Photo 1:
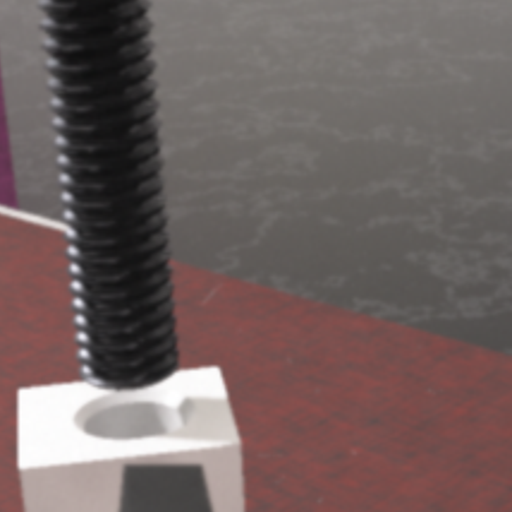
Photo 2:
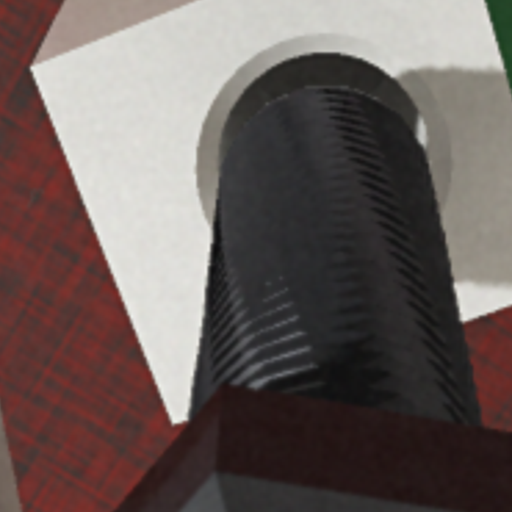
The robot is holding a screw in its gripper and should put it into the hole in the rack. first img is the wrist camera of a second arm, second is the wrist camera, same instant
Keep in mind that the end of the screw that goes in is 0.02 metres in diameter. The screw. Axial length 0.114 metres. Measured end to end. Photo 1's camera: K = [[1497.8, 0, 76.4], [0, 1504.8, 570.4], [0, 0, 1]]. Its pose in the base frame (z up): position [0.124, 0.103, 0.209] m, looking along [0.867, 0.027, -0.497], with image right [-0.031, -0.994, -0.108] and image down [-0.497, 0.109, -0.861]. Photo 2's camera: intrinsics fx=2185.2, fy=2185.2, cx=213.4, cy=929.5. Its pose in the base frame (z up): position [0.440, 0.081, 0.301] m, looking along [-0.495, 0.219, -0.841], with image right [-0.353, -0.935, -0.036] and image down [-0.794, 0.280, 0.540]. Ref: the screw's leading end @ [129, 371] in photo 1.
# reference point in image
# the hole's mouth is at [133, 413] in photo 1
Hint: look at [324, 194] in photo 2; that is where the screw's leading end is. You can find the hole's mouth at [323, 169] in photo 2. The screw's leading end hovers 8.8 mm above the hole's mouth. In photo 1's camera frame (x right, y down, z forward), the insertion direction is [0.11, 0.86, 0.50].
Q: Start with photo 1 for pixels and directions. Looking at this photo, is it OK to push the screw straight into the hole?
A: Yes. It's lined up and straight, so push it straight in.
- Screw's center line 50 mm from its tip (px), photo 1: [104, 106]
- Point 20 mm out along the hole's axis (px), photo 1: [124, 316]
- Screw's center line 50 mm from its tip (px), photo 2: [331, 376]
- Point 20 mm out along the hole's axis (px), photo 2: [325, 226]
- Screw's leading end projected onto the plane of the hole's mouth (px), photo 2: [323, 170]
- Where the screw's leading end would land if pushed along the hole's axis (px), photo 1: [133, 413]
